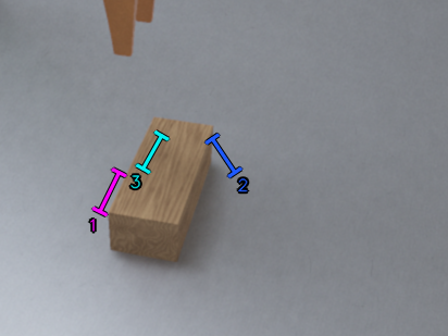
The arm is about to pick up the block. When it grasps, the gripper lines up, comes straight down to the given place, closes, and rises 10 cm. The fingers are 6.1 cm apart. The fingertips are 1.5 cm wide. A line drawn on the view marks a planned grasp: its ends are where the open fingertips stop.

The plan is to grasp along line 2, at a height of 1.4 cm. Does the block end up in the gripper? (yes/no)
no
